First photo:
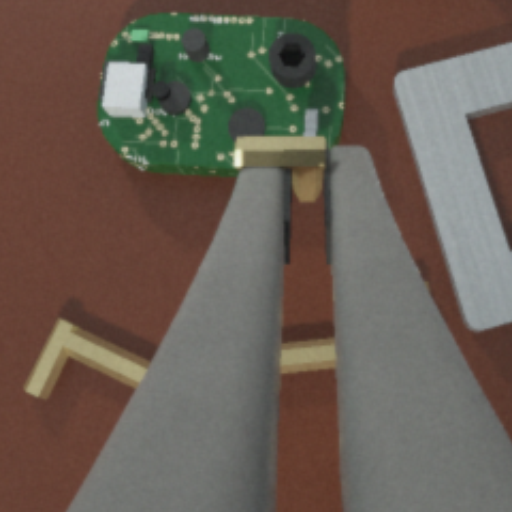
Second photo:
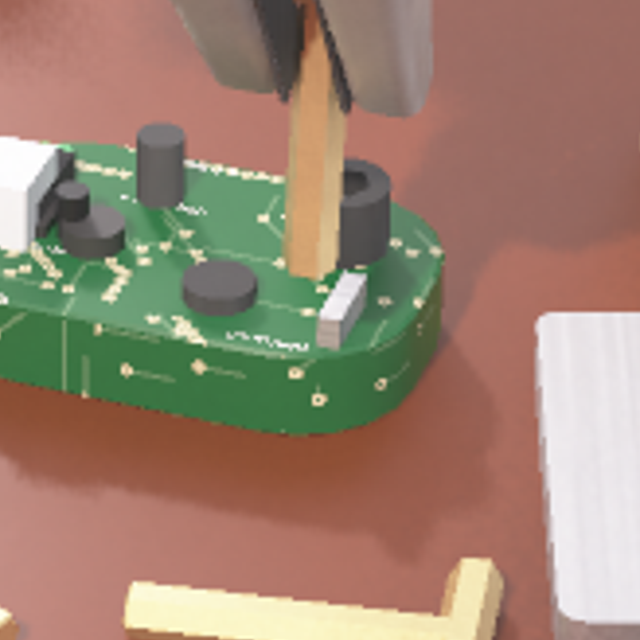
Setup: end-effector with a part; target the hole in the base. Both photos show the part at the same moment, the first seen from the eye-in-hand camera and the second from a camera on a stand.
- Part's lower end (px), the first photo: [307, 189]
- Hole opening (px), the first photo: [292, 55]
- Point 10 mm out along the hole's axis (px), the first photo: [289, 38]
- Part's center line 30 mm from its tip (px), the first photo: [307, 154]
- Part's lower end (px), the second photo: [308, 266]
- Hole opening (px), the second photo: [344, 182]
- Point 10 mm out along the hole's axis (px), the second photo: [347, 94]
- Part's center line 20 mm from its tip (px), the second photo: [320, 83]
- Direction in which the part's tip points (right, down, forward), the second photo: [-0.05, 0.83, 0.56]
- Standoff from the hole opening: 8 mm
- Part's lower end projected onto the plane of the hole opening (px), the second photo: [306, 334]
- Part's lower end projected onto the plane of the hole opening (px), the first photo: [308, 197]
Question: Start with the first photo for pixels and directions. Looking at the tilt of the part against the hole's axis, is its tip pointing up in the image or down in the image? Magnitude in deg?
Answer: Up, 1°
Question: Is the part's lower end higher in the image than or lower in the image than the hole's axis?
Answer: Lower
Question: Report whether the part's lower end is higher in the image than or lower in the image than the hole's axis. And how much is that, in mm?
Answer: Lower, 27 mm
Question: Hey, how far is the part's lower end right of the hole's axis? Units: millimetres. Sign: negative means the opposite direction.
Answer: 3
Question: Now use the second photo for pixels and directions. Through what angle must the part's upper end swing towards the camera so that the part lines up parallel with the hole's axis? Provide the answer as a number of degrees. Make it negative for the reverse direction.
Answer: -1
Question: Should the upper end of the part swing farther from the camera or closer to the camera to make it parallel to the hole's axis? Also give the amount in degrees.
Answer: Farther, 1°
